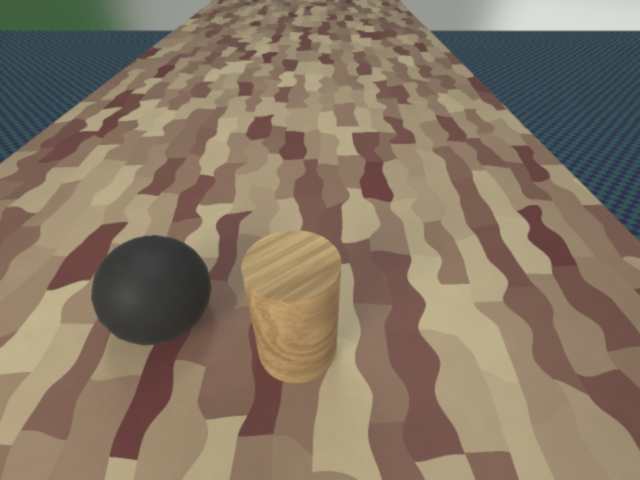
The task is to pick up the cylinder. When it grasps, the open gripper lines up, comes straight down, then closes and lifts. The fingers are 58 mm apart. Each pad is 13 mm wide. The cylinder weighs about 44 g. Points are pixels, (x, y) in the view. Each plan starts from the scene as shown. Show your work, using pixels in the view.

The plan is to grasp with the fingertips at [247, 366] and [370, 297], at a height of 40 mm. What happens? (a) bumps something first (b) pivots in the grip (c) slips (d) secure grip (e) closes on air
Way in: clear.
The fingers overlap it by 20 mm from their tips.
They meet a corner or a slope.
That's too steep for friction to hold.
Answer: c

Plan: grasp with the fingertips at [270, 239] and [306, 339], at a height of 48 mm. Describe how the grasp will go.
Way in: clear.
The fingers overlap it by 12 mm from their tips.
Width at the pads: 38 mm
Once gripped, the pads press on it head-on.
Weight: about 44 g
Center of mass: [295, 309], 3 mm horizontally from the middle of where it's gripped
The pads can hold that.
Answer: It's held firmly, and lifts cleanly.

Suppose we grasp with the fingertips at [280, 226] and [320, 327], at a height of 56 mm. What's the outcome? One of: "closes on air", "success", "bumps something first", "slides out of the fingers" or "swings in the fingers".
Way in: clear.
The fingers overlap it by 4 mm from their tips.
Width at the pads: 39 mm
Once gripped, the pads press on it head-on.
Weight: about 44 g
Center of mass: [295, 309], 2 mm horizontally from the middle of where it's gripped
The pads can hold that.
Answer: success
